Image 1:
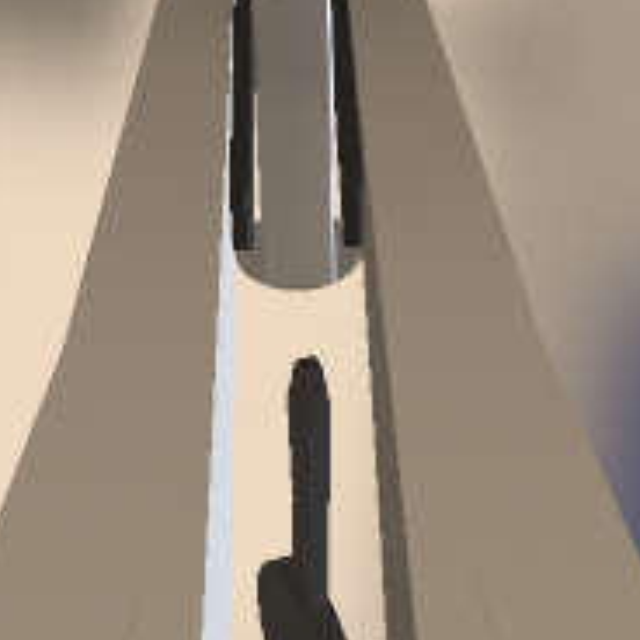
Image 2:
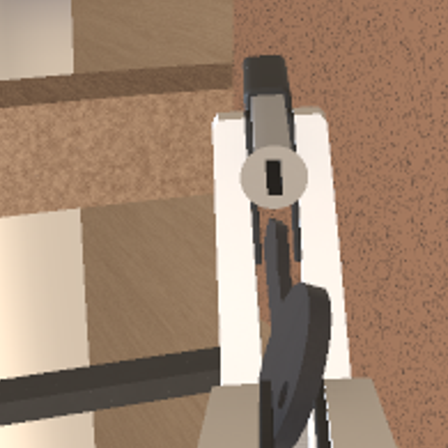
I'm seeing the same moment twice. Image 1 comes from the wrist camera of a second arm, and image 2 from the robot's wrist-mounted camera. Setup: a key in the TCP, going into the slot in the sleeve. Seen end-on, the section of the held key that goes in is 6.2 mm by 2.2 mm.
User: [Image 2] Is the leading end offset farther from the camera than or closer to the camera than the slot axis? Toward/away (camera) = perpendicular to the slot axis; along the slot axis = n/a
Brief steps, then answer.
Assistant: Image 2: leading end at [274, 223], slot at [274, 177]
Image 1: leading end at [308, 363], slot at [298, 249]
Let g be the gap along the axis, d the offset away from image 2's camera, and s the offset to the right in image 2
s ≈ -0.7 mm
In image 2 it looks 7.9 mm out along the axis: 0.36 g + 0.93 d = 7.9
In image 1 it looks 11.2 mm out along the axis: 0.78 g + 0.63 d - 0.01 s = 11.2
Solving: g = 10.9 mm, d = 4.3 mm
=> Farther
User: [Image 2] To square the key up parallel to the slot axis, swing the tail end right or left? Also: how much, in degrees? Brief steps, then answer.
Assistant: Leading end at [274, 223]
50 mm back along its center line: [293, 393]
If it were straight, that would be at [285, 374]
The difference has a component of 6.5 px right
At about 7.47 px/mm, that's 6.5 / 7.47 = 0.9 mm
Its tail end leans asin(0.9 / 50) = 1° that way, so its leading end points left
=> Left, 1°
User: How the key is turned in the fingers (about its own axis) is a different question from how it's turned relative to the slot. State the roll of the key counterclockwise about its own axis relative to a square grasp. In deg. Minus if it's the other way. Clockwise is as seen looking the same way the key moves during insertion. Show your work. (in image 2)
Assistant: Across its leading end, its midline runs from [268, 221] to [280, 225]
Square in the fingers, that would run from [267, 224] to [280, 223]
So it's rolled about 22° clockwise
=> -22
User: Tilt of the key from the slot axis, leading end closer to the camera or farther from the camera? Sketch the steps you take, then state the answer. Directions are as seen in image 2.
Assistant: Leading end at [274, 223]
50 mm back along its center line: [293, 393]
If it were straight, that would be at [285, 374]
The difference has a component of 20.1 px farther from the camera
At about 6.34 px/mm, that's 20.1 / 6.34 = 3.2 mm
Its tail end leans asin(3.2 / 50) = 4° that way, so its leading end points closer to the camera
=> Closer
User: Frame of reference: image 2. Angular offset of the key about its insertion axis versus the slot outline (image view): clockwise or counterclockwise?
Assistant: clockwise
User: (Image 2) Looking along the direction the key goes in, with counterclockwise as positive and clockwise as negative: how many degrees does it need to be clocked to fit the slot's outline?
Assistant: 22°
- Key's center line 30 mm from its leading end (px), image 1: [307, 574]
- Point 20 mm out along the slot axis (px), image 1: [302, 399]
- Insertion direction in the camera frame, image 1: [-0.04, -0.85, -0.52]
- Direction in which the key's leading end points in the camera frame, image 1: [-0.02, -0.89, -0.46]
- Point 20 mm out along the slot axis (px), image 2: [278, 221]
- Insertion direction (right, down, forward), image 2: [-0.01, -0.55, 0.83]
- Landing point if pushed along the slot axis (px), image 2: [272, 199]
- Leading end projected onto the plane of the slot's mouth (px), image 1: [305, 277]
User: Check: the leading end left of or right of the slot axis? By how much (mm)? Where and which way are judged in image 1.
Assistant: Right, 0.6 mm
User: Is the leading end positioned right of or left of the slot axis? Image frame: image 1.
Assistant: Right
